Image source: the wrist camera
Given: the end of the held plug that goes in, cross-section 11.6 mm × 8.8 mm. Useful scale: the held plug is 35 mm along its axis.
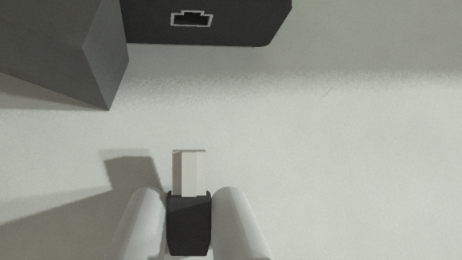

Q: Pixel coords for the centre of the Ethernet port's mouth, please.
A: (191,20)
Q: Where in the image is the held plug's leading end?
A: (189,150)
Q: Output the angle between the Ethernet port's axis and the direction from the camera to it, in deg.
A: 63°
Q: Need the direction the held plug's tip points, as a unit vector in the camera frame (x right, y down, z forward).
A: [0.01, -0.99, -0.10]
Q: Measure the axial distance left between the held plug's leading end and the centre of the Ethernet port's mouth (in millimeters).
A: 46 mm
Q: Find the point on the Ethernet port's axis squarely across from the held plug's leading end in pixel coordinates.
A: (191,148)
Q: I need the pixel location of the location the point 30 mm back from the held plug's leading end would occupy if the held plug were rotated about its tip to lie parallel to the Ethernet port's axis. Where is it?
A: (189,240)
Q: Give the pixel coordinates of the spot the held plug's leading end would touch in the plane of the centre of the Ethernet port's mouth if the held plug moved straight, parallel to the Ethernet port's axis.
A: (189,25)
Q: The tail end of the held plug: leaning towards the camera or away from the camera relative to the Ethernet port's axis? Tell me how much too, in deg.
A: Away, 16°
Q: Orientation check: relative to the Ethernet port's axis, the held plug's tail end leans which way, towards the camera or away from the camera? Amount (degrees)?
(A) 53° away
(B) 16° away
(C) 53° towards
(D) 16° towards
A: B
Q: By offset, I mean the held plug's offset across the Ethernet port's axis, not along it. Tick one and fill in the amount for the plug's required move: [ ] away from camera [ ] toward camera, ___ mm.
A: Toward camera, 4 mm
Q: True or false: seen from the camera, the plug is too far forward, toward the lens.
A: False
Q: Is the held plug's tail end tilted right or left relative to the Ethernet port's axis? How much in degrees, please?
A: Left, 1°
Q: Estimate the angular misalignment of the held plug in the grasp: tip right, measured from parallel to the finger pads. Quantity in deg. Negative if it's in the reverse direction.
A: 0
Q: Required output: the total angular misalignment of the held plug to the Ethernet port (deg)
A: 16°
